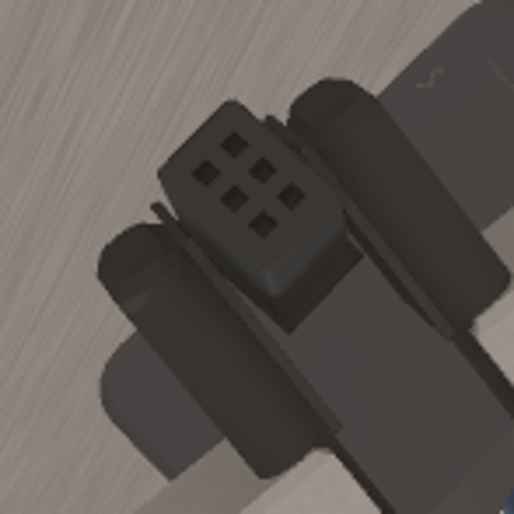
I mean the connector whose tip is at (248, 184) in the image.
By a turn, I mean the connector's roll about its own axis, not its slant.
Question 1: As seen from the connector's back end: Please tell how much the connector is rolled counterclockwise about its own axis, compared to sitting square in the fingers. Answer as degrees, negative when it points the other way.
-8
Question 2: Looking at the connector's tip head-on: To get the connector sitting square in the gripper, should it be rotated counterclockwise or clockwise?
clockwise
